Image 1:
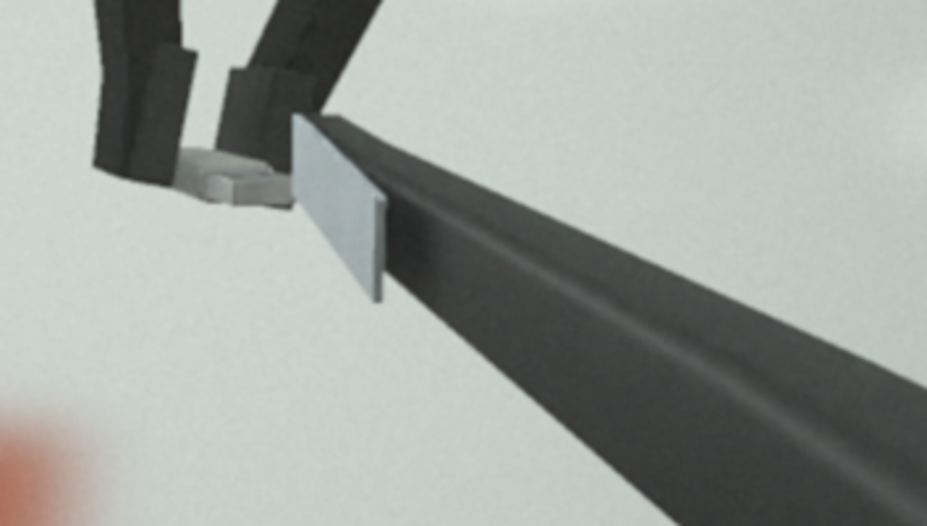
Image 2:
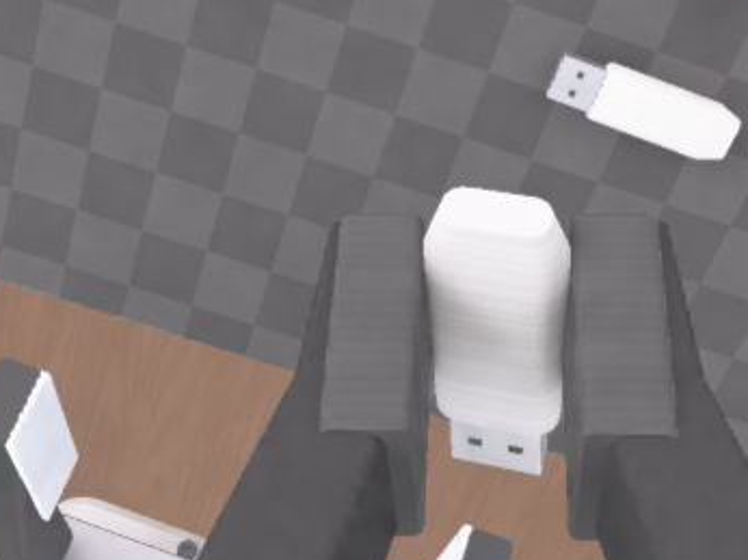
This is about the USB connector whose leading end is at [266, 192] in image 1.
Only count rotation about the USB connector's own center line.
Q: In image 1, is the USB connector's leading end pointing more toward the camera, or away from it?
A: toward
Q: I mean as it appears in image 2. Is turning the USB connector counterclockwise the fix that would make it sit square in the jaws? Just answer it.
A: yes
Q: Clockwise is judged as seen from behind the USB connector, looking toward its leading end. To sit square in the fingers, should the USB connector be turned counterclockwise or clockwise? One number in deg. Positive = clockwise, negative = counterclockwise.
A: -12
